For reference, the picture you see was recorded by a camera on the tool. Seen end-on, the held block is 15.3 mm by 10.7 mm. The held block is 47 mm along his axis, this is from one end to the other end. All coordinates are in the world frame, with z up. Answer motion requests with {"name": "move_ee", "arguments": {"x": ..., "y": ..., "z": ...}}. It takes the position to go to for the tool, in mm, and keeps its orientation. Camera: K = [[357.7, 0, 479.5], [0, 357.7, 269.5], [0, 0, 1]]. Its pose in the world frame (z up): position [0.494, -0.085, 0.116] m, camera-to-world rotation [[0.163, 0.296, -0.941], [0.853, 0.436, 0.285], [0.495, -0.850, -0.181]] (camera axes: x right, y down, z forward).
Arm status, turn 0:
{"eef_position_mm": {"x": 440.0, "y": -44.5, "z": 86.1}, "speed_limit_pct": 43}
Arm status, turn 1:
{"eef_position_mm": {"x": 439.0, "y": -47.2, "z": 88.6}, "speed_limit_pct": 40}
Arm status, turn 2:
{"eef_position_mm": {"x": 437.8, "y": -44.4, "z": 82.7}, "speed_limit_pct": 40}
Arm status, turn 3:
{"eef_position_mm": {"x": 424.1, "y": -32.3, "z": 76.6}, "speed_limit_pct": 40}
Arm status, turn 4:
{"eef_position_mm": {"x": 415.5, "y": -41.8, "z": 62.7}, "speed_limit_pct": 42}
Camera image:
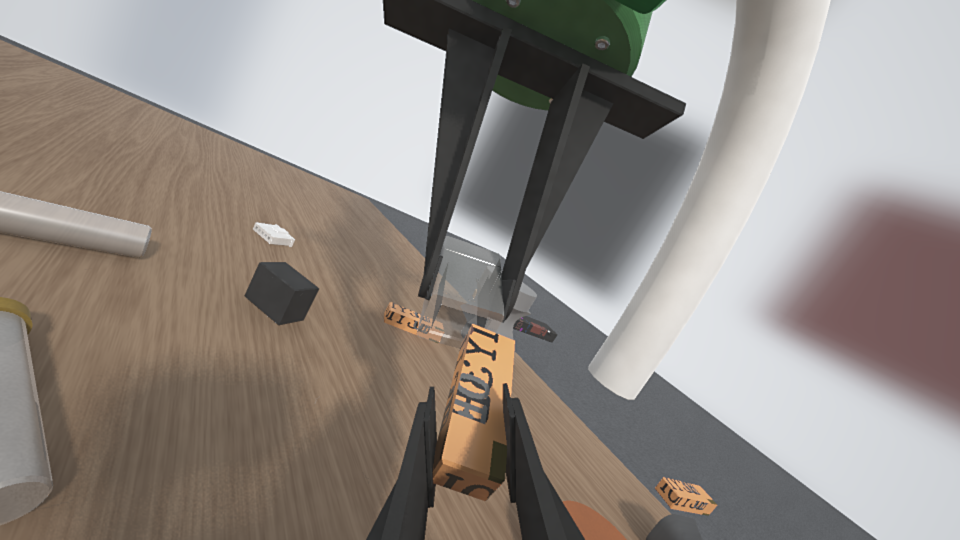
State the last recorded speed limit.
42%

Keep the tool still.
{"name": "move_ee", "arguments": {"x": 415.5, "y": -41.8, "z": 62.7}}

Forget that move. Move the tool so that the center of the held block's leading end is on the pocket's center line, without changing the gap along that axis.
{"name": "move_ee", "arguments": {"x": 414.7, "y": -51.7, "z": 60.4}}
